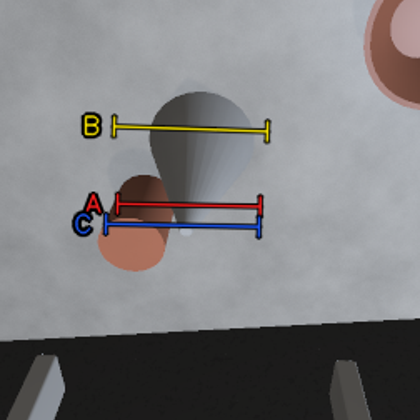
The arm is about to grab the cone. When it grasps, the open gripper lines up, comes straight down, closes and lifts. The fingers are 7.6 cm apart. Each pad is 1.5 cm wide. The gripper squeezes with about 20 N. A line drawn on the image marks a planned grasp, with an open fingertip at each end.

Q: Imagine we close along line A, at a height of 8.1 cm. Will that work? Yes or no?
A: Yes
